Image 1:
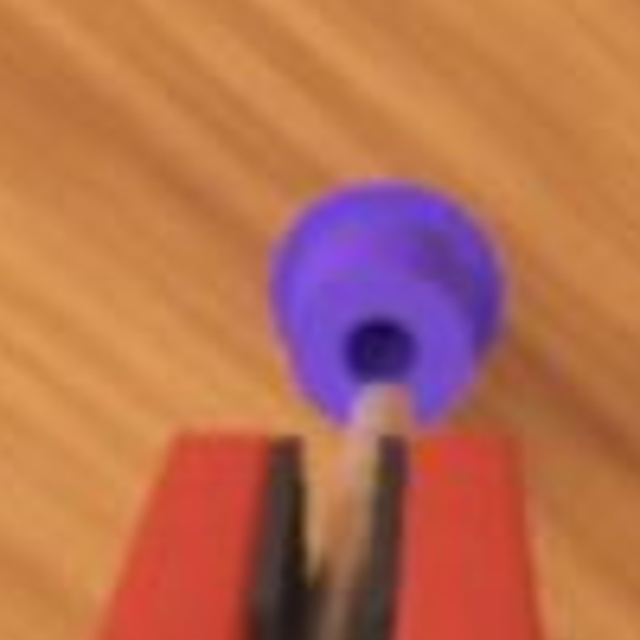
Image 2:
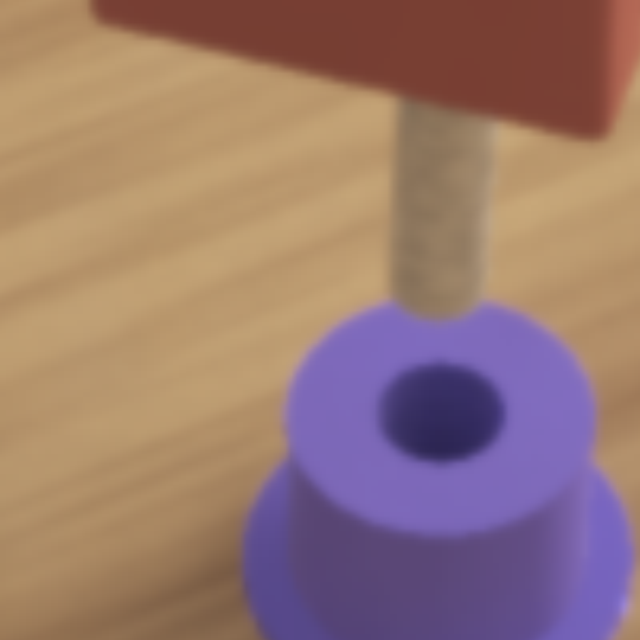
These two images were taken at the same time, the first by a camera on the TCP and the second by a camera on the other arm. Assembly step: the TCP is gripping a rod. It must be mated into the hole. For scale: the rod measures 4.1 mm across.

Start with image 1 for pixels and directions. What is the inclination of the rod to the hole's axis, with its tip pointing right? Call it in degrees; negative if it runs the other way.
3

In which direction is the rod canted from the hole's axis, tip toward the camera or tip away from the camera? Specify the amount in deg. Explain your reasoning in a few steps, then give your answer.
If it were straight, the rod would be seen about 27° from end-on
It's seen about 27° from end-on
Its back end leans 27 - 27 = 0°
Answer: 0°

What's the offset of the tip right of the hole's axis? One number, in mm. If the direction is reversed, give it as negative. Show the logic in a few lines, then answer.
Tip at [384, 410], hole at [379, 352]
Gap along the axis ≈ 8.9 mm
Pushed straight in, it lands at [389, 353]
Its miss has a component of 9.5 px right
Scale that way ≈ 14.38 px/mm
Offset = 9.5 / 14.38 = 0.7 mm
Answer: 0.7
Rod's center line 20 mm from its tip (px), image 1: [353, 554]
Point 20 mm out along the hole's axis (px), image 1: [366, 488]
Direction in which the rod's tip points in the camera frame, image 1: [0.03, -0.49, 0.87]
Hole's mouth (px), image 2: [440, 412]
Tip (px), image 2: [436, 285]
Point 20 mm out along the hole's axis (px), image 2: [446, 83]
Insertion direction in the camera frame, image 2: [-0.06, 0.64, 0.77]
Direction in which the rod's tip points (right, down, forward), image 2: [-0.09, 0.67, 0.74]
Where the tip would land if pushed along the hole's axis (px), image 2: [434, 423]
